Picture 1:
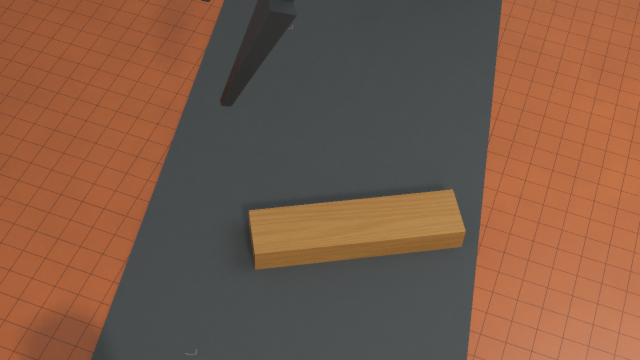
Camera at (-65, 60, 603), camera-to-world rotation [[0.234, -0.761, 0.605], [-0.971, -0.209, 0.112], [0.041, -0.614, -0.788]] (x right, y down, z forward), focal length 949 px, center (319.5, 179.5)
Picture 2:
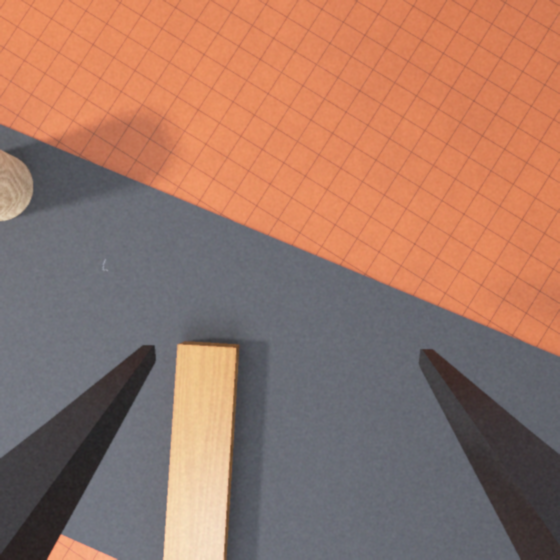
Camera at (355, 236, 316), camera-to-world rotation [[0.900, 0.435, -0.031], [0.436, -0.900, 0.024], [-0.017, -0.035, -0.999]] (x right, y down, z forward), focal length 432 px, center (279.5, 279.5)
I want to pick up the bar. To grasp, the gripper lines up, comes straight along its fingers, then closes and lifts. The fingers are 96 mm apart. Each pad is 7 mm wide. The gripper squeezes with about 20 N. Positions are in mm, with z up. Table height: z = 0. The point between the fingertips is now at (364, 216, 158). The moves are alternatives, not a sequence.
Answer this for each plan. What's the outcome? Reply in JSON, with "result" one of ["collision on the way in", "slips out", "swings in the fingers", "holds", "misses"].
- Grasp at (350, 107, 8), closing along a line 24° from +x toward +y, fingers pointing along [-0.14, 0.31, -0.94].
{"result": "holds"}
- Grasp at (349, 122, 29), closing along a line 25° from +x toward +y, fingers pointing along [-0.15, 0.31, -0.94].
{"result": "misses"}
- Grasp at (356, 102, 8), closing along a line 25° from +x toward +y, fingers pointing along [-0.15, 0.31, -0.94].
{"result": "holds"}
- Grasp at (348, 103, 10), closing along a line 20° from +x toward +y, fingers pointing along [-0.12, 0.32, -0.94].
{"result": "holds"}
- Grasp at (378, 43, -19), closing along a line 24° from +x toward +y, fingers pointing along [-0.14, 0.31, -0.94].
{"result": "collision on the way in"}
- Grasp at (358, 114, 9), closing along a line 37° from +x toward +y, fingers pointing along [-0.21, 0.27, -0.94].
{"result": "holds"}
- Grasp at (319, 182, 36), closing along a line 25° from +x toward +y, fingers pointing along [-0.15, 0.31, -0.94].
{"result": "misses"}
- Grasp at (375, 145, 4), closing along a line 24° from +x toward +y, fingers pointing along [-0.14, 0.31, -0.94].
{"result": "collision on the way in"}
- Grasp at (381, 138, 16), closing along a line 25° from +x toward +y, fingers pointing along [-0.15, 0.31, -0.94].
{"result": "collision on the way in"}
